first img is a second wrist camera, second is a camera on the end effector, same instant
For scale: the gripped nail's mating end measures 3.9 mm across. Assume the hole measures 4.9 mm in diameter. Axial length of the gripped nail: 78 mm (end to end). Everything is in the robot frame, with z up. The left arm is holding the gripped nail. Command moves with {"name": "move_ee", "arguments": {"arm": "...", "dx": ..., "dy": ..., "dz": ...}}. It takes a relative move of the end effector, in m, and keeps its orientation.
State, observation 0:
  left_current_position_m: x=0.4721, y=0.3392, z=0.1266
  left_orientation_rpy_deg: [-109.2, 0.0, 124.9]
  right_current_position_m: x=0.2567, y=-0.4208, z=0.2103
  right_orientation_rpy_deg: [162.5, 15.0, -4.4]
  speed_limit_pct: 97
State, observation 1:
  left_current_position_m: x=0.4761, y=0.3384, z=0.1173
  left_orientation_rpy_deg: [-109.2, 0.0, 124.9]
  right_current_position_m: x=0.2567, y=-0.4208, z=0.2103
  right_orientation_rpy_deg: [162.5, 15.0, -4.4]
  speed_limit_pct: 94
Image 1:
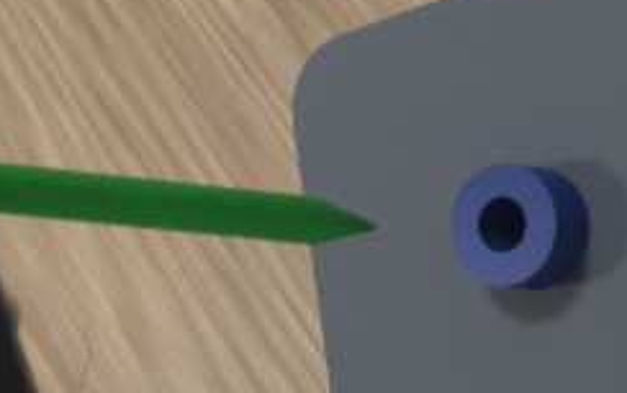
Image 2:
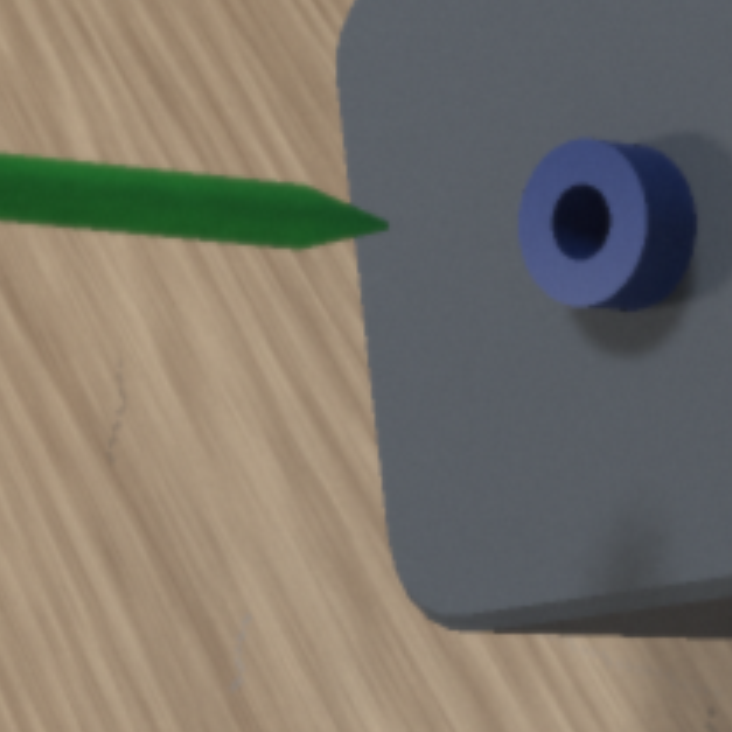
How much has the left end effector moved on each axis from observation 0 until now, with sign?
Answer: x=0.0040, y=-0.0008, z=-0.0093
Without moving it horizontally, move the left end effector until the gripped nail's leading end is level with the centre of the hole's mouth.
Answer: {"name": "move_ee", "arguments": {"arm": "left", "dx": 0.0000, "dy": 0.0000, "dz": -0.0189}}
